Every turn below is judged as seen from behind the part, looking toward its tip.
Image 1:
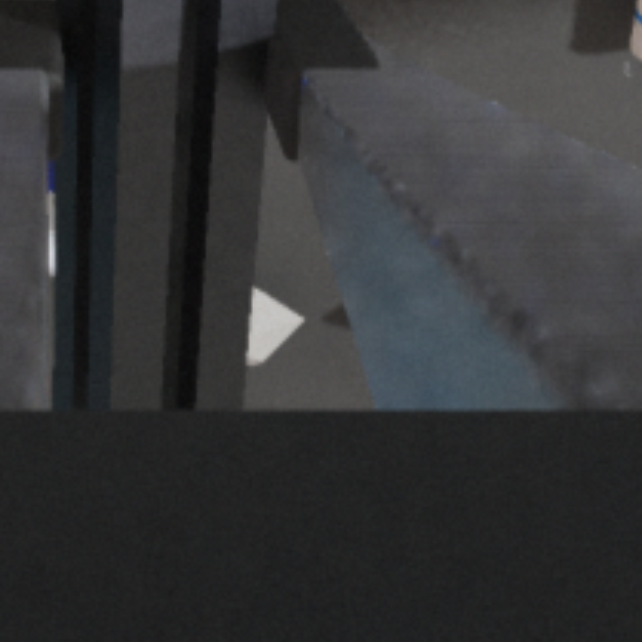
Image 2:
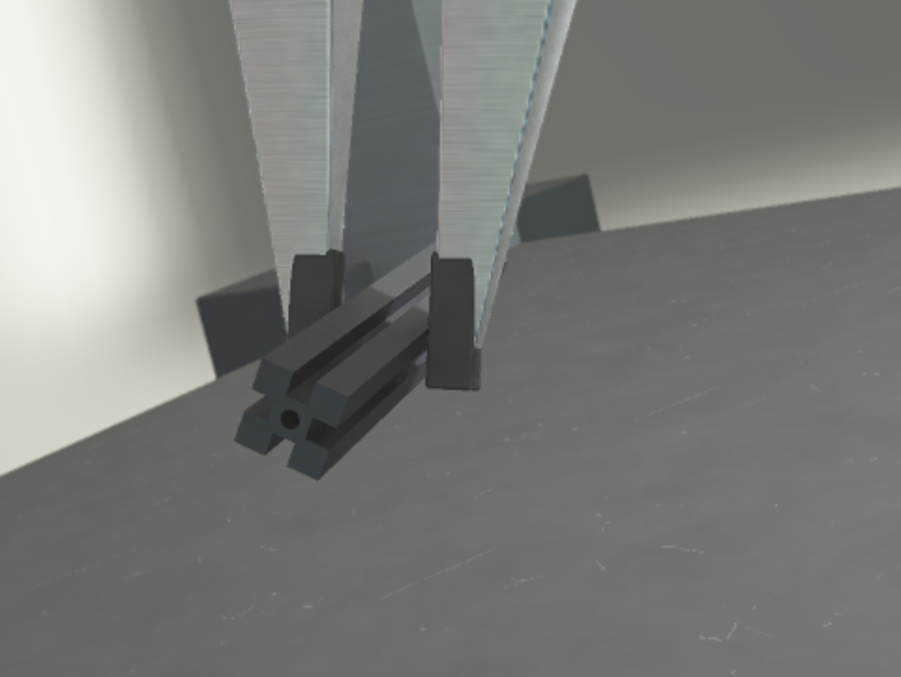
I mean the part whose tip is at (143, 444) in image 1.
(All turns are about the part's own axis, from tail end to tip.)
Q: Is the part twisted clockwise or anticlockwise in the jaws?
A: Anticlockwise
